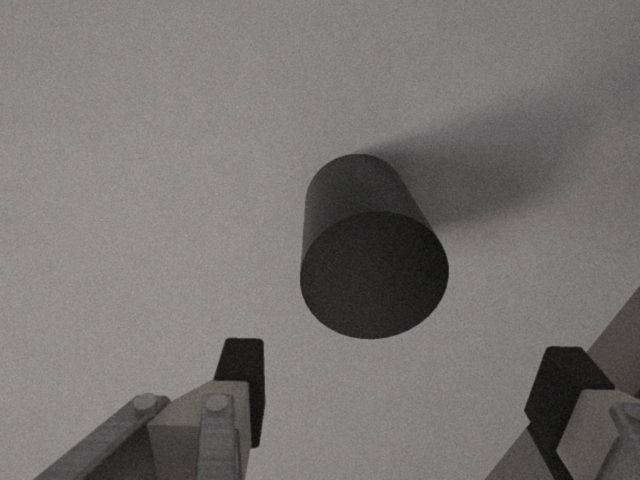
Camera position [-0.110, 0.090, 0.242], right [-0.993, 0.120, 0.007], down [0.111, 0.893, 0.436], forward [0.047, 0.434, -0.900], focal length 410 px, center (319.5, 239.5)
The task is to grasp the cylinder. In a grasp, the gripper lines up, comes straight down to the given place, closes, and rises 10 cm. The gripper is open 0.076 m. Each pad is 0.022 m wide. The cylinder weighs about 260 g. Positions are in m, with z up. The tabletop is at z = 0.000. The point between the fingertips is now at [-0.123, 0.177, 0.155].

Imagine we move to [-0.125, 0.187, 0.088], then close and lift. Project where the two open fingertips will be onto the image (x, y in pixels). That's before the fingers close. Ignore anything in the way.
[291, 277] and [463, 282]

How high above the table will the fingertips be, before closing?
0.088 m

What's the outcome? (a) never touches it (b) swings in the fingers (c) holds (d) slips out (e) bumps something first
c

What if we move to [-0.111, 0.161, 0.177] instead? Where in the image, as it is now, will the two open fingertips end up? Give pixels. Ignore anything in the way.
[183, 398] and [533, 406]

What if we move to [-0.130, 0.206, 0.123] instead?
[305, 366] and [503, 371]

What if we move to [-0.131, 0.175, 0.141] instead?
[295, 330] and [539, 336]

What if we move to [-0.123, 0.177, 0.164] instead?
[260, 398] and [549, 405]

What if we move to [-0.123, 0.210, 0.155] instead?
[283, 452] and [522, 457]

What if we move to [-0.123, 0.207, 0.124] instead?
[288, 371] and [486, 376]
